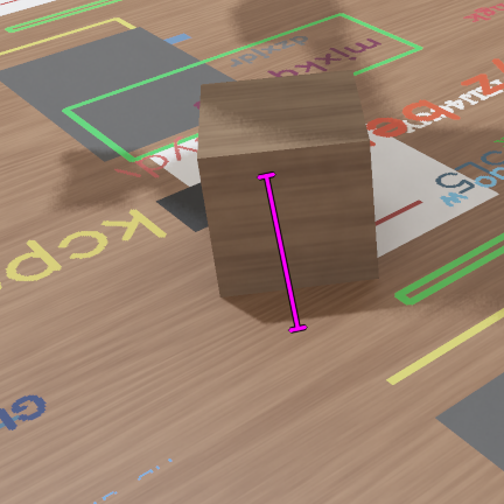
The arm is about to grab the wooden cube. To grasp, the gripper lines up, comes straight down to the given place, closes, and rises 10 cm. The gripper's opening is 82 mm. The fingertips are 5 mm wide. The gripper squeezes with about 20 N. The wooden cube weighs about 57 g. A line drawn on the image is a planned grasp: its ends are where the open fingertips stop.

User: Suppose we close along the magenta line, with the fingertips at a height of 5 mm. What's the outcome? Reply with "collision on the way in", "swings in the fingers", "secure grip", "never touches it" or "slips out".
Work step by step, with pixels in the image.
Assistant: Open fingertips: (266, 175) and (297, 328)
Way in: clear.
The fingers overlap it by 41 mm from their tips.
Width at the pads: 45 mm
Once gripped, the pads press on it head-on.
Weight: about 57 g
Center of mass: (288, 179), 5 mm horizontally from the middle of where it's gripped
The pads can hold that.
Answer: secure grip
